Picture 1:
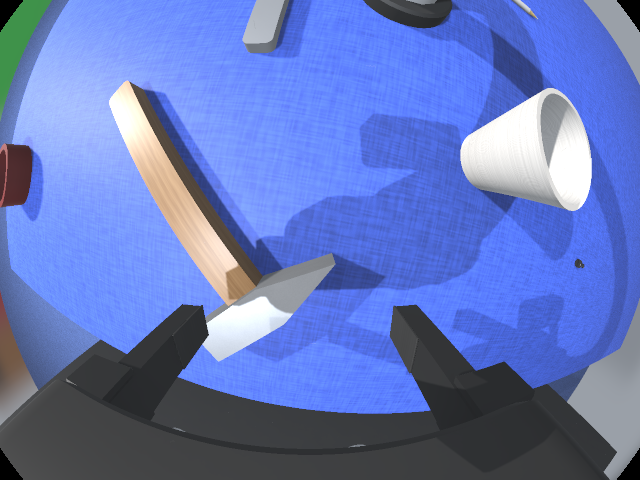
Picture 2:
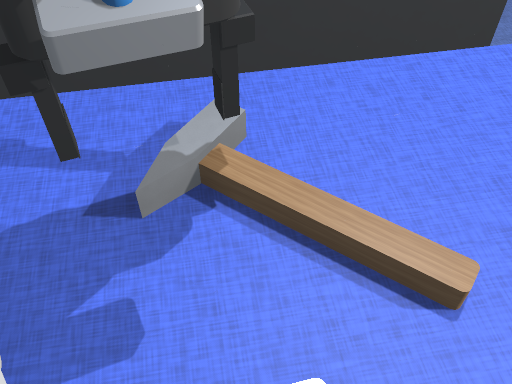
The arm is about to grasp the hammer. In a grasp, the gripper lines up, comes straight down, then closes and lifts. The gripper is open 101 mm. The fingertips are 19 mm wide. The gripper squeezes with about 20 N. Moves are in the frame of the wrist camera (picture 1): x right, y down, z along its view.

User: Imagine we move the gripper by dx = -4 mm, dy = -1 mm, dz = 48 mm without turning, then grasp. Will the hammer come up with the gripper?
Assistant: No.
